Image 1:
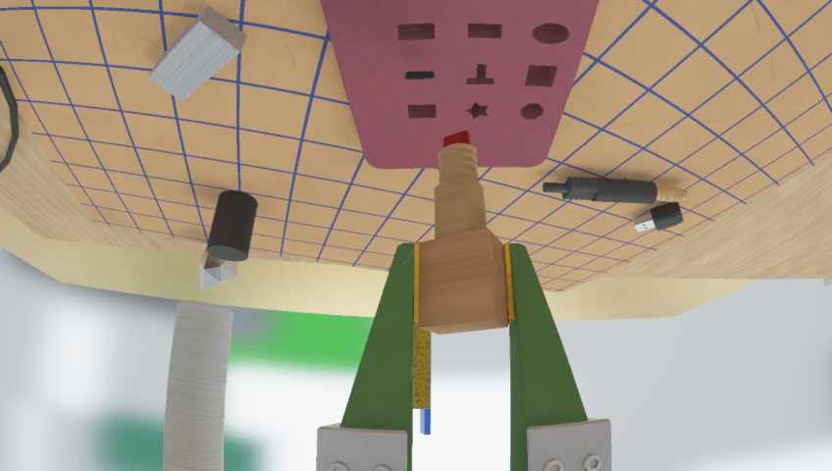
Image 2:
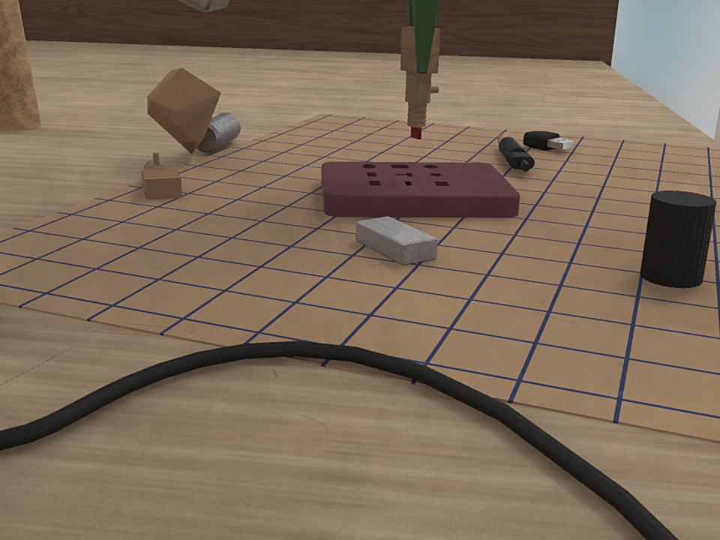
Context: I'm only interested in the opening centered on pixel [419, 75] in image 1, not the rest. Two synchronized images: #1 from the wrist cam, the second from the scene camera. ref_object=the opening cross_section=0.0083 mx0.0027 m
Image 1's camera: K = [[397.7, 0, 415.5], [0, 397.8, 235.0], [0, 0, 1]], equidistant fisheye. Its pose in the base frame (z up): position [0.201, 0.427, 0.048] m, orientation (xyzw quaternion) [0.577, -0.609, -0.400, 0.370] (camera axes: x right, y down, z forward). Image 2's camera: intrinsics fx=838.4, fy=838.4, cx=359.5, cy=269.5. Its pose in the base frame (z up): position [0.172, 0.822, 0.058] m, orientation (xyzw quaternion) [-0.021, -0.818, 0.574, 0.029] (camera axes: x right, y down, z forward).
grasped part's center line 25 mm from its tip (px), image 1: [460, 218]
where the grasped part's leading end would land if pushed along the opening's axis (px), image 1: [453, 84]
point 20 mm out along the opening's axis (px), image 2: [410, 142]
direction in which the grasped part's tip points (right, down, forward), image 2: [-0.02, 0.94, 0.34]
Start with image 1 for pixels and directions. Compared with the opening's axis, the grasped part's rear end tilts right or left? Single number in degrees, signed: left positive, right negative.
0
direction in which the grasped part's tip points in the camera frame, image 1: [0.01, -0.91, 0.41]
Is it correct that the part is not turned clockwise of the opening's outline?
Yes
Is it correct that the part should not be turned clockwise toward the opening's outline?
No
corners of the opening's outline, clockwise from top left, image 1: [404, 72], [433, 71], [433, 78], [405, 79]
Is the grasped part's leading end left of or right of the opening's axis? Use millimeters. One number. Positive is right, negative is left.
9.8
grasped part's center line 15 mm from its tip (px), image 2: [417, 106]
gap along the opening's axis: 19.9 mm
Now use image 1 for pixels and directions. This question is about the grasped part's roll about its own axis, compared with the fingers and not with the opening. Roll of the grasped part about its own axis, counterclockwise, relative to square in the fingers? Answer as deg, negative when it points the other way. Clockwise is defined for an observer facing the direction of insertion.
29
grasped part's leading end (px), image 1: [456, 135]
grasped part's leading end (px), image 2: [415, 138]
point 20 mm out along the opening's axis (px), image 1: [419, 126]
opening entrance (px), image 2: [408, 183]
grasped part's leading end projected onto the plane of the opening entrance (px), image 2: [413, 178]
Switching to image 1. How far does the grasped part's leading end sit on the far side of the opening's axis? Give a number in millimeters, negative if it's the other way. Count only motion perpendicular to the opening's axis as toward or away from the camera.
3.9
